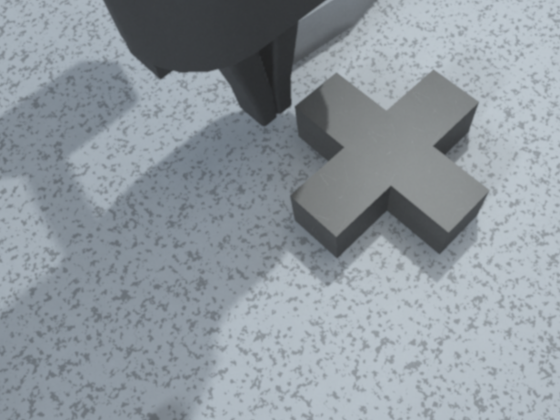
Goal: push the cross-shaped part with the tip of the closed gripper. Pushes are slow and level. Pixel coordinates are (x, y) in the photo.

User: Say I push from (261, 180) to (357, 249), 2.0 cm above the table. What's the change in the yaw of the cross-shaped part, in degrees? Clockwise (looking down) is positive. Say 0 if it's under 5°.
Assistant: -39
